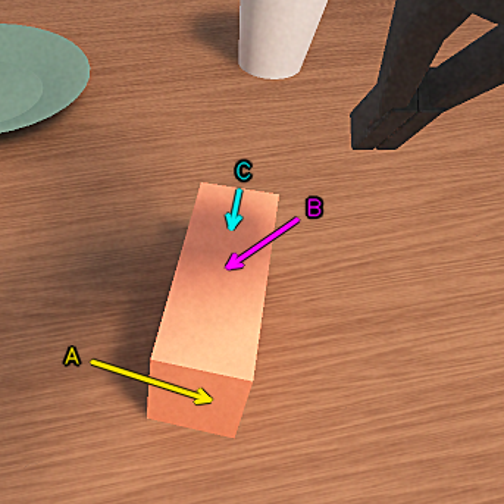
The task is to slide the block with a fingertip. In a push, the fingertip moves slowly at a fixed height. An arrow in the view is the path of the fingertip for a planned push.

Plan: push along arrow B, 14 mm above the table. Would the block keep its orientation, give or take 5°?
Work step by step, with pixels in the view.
The push goes from (297, 219) to (228, 266).
In the view, it goes mostly left.
The center of mass is at (216, 300). Projected to the push's height, it's at (213, 312).
The push's line passes above the center of mass.
Pushing left, above the center of mass, turns it counterclockwise.
Answer: No.
